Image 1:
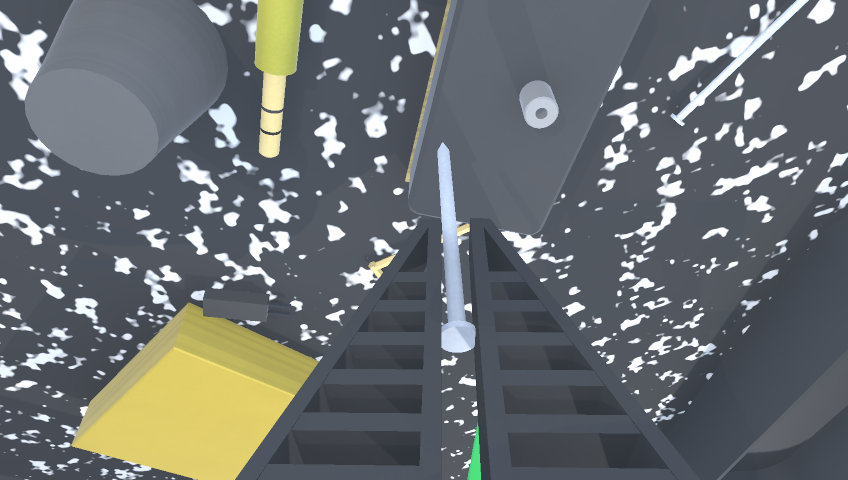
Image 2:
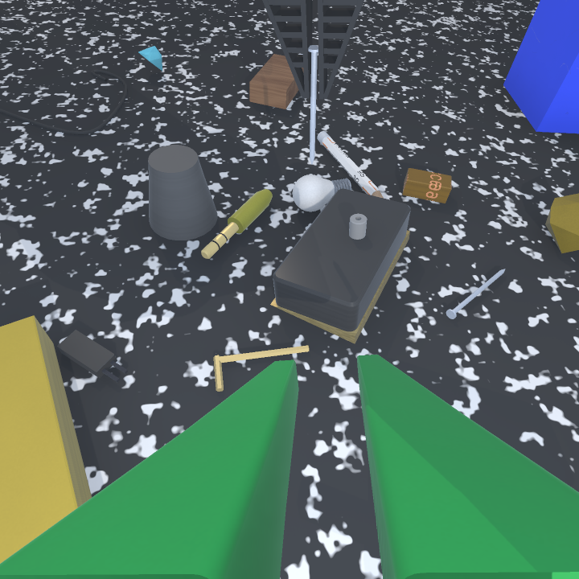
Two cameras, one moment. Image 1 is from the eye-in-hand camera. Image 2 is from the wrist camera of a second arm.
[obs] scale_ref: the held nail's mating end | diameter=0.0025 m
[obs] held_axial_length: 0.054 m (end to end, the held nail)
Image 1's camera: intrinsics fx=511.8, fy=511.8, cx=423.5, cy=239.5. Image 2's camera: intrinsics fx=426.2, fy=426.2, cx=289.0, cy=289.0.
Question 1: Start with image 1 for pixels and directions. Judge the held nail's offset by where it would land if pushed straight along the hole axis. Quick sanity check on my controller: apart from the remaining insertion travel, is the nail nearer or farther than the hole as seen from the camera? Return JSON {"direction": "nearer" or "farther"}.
{"direction": "nearer"}
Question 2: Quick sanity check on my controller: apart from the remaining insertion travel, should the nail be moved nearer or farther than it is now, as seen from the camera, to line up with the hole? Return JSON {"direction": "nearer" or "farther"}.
{"direction": "farther"}
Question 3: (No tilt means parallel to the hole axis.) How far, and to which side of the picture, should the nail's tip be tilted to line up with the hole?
2.1° to the right
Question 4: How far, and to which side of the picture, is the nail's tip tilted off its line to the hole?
2.1° to the left
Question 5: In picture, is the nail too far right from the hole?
No
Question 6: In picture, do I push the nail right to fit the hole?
Yes
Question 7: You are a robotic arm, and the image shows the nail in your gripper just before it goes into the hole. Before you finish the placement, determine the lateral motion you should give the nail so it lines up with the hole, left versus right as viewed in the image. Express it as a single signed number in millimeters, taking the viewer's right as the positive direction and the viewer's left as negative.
+24 mm
